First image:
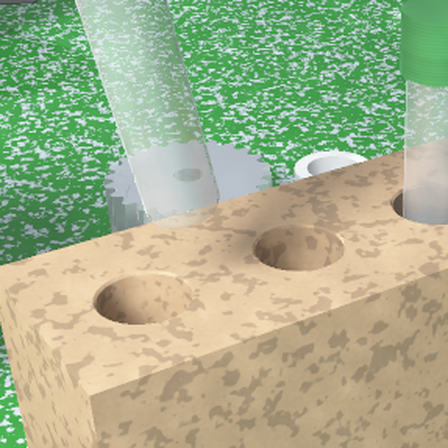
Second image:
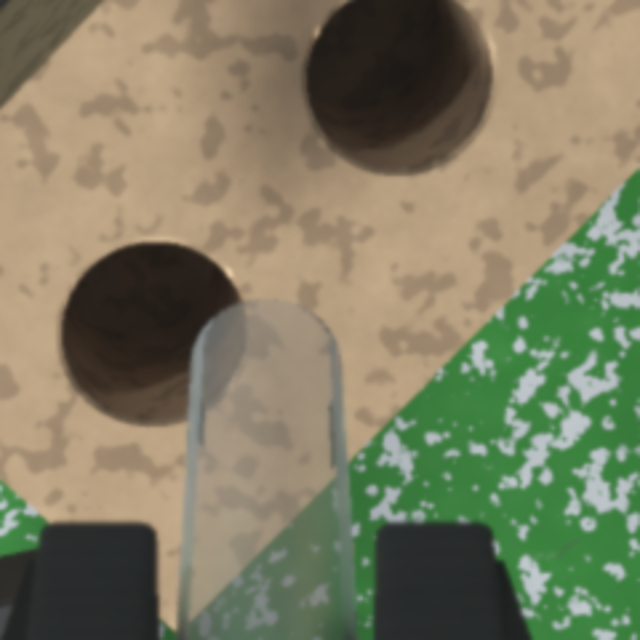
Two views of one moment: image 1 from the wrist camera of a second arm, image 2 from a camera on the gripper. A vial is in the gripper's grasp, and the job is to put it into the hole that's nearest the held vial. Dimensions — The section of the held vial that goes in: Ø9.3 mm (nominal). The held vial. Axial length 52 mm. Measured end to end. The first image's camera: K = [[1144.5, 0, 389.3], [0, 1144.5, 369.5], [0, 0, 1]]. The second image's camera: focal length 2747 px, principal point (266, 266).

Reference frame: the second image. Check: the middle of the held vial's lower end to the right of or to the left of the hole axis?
Right

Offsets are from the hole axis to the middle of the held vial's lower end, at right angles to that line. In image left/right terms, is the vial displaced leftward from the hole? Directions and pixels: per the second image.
No

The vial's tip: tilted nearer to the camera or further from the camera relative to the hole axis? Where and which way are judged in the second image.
Nearer

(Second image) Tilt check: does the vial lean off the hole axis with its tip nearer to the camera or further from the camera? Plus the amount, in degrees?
Nearer, 7°

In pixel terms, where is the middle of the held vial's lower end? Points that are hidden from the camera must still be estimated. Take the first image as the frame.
(184, 208)

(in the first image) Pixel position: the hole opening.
(144, 296)

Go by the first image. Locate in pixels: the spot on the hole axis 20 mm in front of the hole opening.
(125, 153)

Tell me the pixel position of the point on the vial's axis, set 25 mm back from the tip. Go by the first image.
(127, 19)

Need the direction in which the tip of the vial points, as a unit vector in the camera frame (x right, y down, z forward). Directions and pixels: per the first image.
[0.12, 0.72, 0.69]

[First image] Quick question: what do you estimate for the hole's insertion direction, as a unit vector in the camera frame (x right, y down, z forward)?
[-0.02, 0.81, 0.59]

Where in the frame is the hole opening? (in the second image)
(154, 332)

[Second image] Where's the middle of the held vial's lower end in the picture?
(266, 360)

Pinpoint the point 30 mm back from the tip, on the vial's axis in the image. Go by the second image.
(266, 609)

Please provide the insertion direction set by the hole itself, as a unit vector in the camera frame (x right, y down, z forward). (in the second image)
[-0.11, -0.24, 0.96]

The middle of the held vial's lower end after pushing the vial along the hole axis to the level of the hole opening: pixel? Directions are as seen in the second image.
(245, 308)

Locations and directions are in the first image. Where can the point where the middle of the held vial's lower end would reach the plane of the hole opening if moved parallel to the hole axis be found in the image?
(193, 295)

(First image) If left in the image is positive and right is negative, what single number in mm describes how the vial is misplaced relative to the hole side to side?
-6.1 mm
